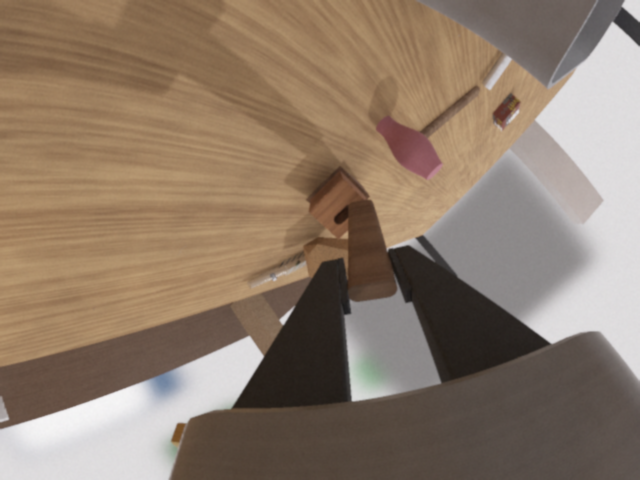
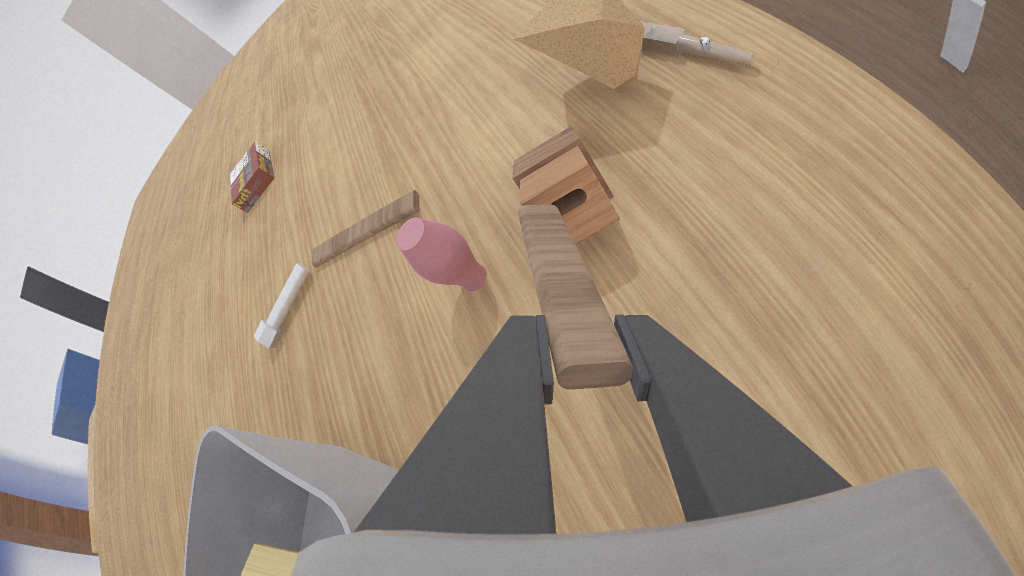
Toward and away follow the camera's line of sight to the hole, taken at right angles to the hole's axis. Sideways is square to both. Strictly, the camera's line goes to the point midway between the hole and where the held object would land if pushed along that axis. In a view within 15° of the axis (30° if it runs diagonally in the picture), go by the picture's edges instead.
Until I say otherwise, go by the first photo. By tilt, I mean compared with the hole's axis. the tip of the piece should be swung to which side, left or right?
left

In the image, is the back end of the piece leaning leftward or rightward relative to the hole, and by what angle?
Leftward, 5°

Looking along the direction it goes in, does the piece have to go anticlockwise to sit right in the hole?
Yes

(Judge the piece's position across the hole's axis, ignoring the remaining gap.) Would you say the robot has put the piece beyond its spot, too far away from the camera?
No

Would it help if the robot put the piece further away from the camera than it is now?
Yes

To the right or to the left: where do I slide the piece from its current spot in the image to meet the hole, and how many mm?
To the left, 11.6 mm

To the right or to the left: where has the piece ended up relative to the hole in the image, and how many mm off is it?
To the right, 11.6 mm

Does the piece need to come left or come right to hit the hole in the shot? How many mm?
Left, 11.6 mm
